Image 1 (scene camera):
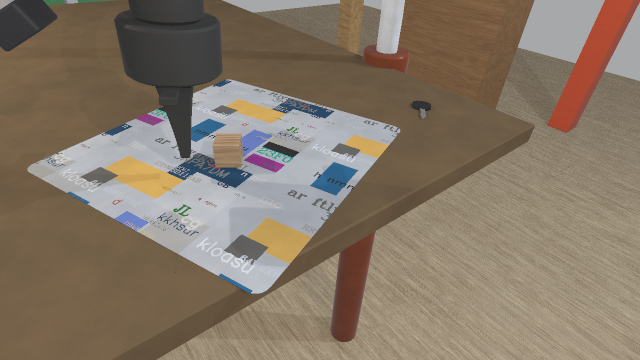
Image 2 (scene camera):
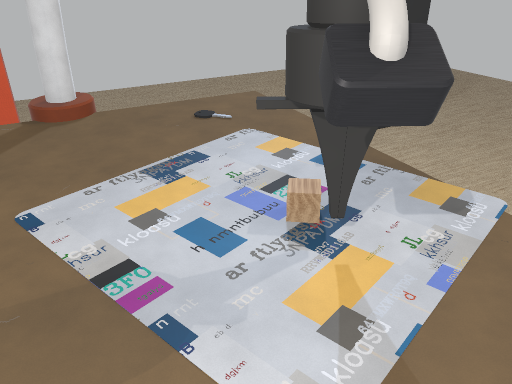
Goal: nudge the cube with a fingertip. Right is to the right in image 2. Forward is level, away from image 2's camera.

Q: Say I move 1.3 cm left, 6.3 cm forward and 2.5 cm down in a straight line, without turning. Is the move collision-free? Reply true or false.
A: false
